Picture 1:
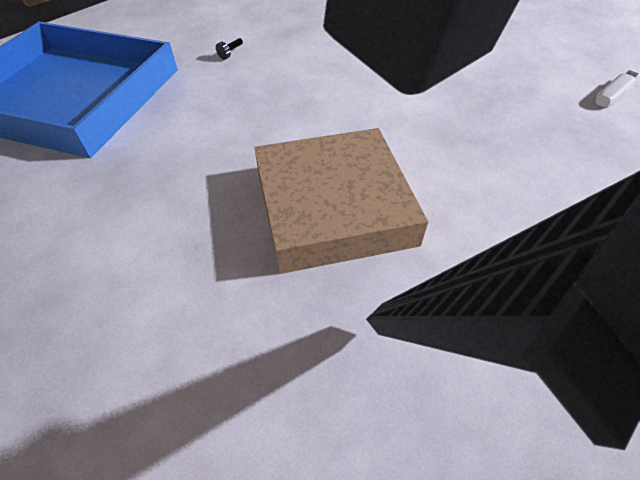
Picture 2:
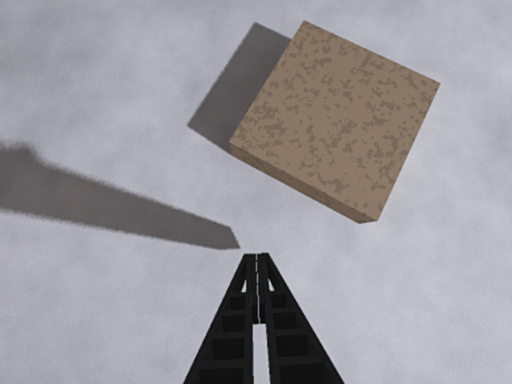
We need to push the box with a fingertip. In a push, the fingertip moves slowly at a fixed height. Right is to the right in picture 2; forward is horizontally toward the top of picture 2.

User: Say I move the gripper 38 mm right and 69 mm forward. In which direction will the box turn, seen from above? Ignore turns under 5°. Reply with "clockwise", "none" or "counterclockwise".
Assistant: none
